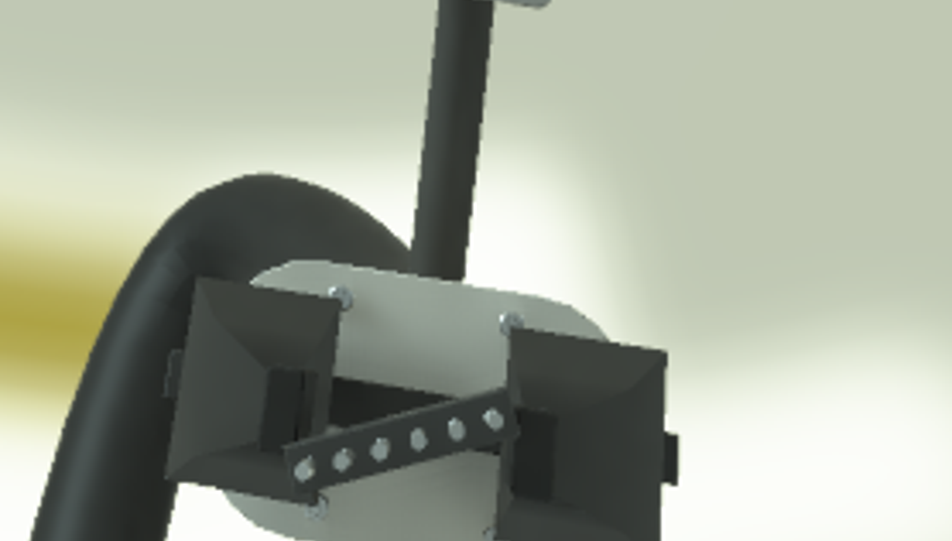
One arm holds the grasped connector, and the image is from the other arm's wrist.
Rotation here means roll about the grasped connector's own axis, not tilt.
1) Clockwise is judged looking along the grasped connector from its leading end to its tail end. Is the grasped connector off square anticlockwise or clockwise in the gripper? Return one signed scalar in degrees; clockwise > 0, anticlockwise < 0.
-22
